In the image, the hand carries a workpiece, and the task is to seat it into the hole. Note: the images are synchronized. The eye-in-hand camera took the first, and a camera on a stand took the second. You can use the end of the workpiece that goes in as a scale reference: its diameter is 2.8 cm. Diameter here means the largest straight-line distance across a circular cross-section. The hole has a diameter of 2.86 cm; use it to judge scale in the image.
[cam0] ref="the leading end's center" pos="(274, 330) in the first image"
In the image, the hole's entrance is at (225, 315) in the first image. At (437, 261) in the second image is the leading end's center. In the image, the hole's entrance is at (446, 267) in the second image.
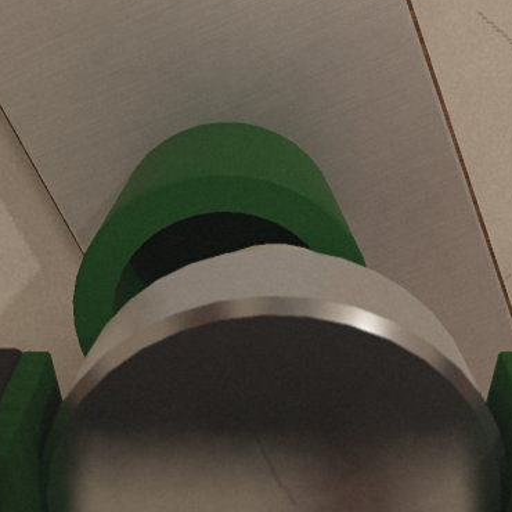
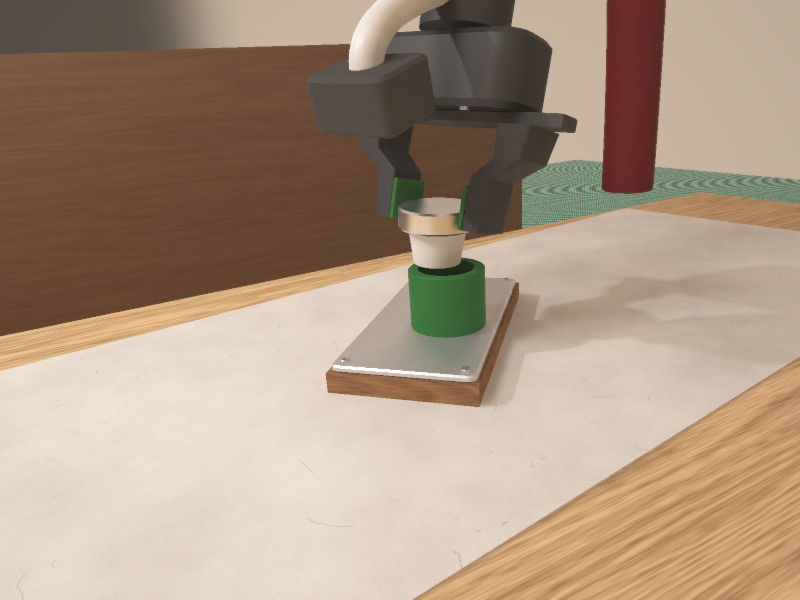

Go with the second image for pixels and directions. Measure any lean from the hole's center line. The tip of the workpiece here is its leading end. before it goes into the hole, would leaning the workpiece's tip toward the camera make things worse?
no
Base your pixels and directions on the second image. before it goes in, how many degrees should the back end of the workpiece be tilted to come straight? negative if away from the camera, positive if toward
-2°
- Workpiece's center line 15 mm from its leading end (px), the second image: (437, 232)
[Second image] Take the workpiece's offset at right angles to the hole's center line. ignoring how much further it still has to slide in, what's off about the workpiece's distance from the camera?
it's too far
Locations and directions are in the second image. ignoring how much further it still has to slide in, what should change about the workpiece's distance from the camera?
make it closer
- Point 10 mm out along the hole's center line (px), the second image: (445, 248)
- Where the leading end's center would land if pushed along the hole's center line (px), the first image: (273, 322)
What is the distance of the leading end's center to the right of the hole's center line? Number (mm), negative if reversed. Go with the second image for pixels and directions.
-4
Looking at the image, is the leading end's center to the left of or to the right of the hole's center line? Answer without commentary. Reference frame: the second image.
Left
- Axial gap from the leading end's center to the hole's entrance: 2 mm
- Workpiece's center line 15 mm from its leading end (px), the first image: (274, 406)
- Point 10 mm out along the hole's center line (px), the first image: (223, 359)
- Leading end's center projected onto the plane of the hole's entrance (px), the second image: (437, 265)
